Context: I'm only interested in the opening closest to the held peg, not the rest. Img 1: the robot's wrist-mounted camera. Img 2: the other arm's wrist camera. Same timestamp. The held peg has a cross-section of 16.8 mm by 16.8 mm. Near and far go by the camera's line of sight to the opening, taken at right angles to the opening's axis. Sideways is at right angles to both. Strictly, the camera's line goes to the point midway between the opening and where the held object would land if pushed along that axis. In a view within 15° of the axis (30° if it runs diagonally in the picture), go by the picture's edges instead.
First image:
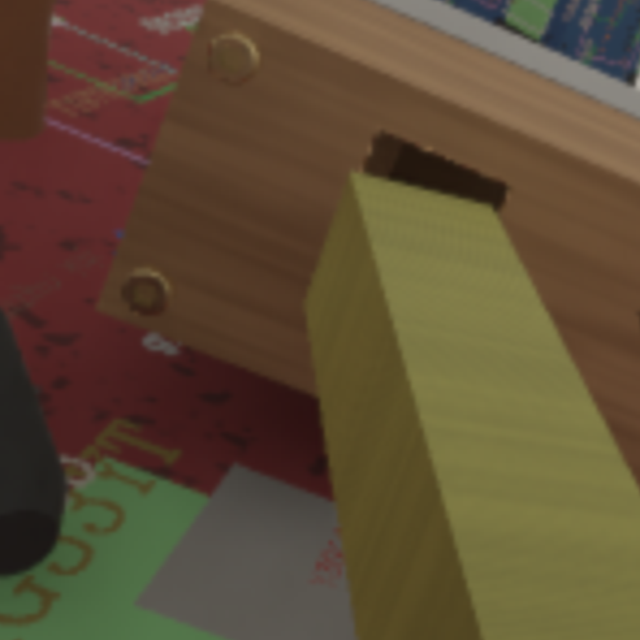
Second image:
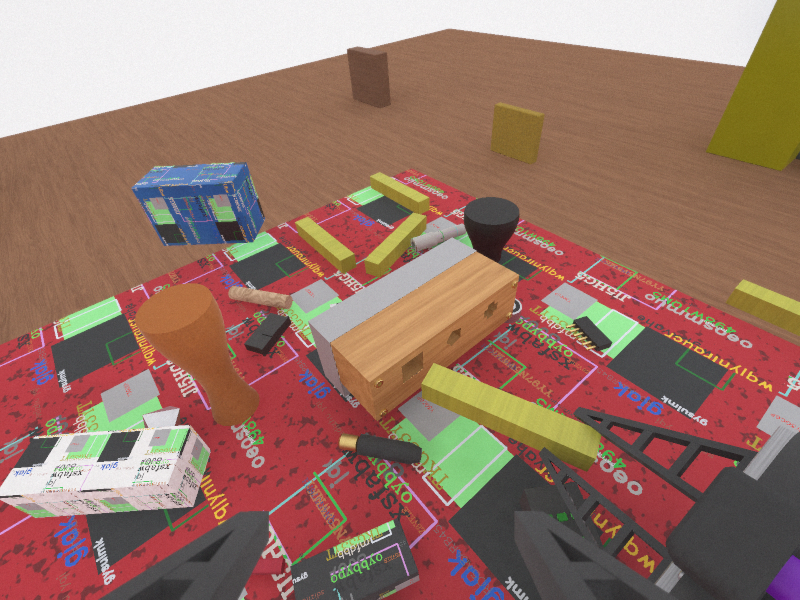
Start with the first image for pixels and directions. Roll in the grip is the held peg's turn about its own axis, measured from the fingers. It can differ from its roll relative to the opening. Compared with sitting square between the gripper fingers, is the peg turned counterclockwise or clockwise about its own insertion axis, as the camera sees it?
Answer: Clockwise

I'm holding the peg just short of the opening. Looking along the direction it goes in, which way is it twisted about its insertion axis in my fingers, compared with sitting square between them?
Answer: Clockwise

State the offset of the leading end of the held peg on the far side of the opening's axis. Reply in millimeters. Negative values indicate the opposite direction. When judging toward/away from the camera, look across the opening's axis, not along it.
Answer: -0.1

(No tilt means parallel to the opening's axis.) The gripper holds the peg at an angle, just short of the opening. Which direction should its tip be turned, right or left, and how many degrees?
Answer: Right, 20 degrees

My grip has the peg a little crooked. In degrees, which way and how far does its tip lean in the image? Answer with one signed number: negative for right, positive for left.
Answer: 20°

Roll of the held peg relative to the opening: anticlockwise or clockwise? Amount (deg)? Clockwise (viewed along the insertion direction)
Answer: 3° anticlockwise

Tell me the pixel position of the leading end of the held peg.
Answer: (399, 254)

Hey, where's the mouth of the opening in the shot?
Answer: (419, 221)

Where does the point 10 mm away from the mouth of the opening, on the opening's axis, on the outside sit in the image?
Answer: (404, 244)

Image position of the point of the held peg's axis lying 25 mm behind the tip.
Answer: (436, 367)

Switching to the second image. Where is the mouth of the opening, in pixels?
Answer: (413, 367)

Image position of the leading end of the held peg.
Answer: (427, 380)

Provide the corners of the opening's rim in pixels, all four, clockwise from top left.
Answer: (401, 366), (422, 351), (423, 368), (403, 383)

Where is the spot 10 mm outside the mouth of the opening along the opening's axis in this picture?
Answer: (423, 376)

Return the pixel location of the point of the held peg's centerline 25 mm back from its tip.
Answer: (465, 396)

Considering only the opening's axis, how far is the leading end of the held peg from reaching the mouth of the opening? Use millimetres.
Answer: 13.9 mm

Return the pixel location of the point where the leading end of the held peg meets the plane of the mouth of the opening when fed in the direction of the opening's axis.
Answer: (413, 367)

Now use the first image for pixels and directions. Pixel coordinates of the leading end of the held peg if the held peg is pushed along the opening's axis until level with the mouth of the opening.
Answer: (419, 221)
